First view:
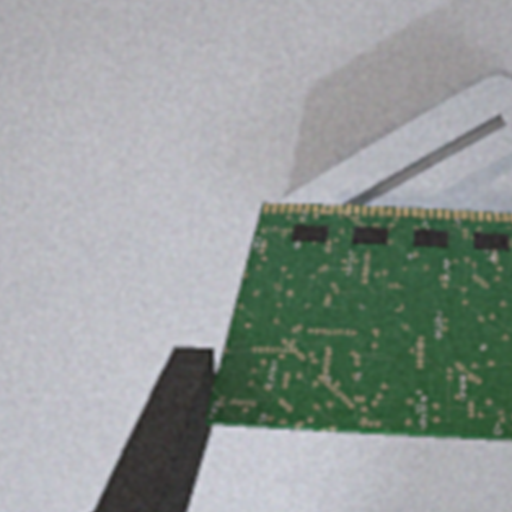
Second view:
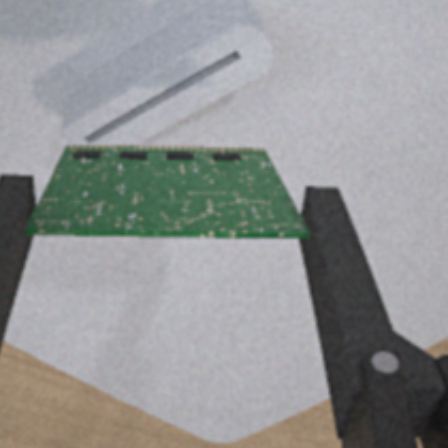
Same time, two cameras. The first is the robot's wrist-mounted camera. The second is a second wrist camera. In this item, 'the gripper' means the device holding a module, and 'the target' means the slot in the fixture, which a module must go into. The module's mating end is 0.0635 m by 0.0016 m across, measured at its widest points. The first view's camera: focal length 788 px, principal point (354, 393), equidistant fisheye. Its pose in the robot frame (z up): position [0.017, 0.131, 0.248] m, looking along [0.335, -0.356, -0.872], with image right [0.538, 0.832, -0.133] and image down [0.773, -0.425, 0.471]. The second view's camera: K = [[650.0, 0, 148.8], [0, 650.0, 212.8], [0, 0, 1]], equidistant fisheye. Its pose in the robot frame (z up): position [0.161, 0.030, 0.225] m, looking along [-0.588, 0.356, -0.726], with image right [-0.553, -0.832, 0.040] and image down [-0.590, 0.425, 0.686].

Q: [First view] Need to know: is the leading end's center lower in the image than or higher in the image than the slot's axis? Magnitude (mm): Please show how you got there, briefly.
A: Leading end at (391, 208), slot at (401, 176)
Gap along the axis ≈ 30.8 mm
Pushed straight in, it lands at (400, 181)
Its miss has a component of 4.6 px down in the image
Scale that way ≈ 3.43 px/mm
Offset = 4.6 / 3.43 = 1.3 mm
So: Lower, 1.3 mm
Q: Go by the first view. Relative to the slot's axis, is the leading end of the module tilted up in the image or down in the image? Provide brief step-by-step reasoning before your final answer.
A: Leading end at (391, 208)
50 mm back along its center line: (380, 358)
If it were straight, that would be at (366, 276)
The difference has a component of 88.3 px down in the image
At about 4.78 px/mm, that's 88.3 / 4.78 = 18.5 mm
Its back end leans asin(18.5 / 50) = 22° that way, so its leading end points up in the image
So: Up
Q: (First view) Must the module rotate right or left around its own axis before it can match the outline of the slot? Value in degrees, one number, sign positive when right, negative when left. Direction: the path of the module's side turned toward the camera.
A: -34
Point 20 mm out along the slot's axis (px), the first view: (396, 192)
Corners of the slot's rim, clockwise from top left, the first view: (302, 227), (500, 113), (507, 125), (309, 238)
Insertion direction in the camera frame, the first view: [0.13, -0.47, 0.87]
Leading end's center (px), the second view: (165, 148)
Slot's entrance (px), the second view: (159, 98)
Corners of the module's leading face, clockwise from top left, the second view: (69, 144), (260, 147), (260, 152), (69, 149)
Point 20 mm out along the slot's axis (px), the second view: (162, 131)
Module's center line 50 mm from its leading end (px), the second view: (167, 204)
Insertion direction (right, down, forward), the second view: [-0.04, -0.69, 0.73]
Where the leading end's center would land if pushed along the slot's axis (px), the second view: (160, 95)
